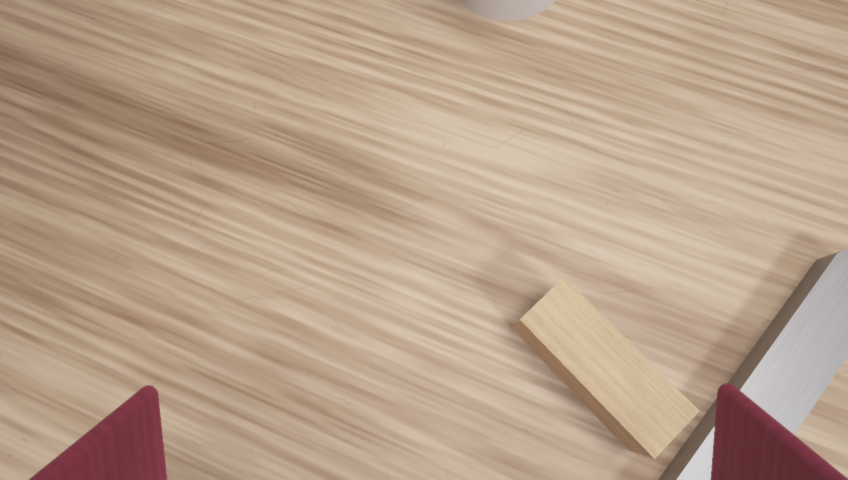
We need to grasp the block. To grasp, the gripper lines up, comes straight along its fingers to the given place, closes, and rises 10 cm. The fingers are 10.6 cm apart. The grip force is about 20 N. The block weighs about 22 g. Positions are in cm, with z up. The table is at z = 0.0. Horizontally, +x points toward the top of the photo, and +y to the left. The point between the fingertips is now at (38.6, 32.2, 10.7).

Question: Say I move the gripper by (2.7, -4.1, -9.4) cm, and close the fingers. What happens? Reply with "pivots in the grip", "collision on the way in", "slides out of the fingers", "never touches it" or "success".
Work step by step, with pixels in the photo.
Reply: Open fingertips: (405, 340) and (695, 338)
Their height above the table: 1.3 cm
Way in: clear.
The fingers overlap it by 2.0 cm from their tips.
Width at the pads: 3.9 cm
Once gripped, the pads press on it head-on.
Weight: about 22 g
Center of mass: (596, 365)
The pads can hold that.
Answer: success

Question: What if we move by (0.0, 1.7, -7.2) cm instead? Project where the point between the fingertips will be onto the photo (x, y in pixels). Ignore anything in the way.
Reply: (383, 418)

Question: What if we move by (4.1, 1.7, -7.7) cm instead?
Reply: (387, 295)
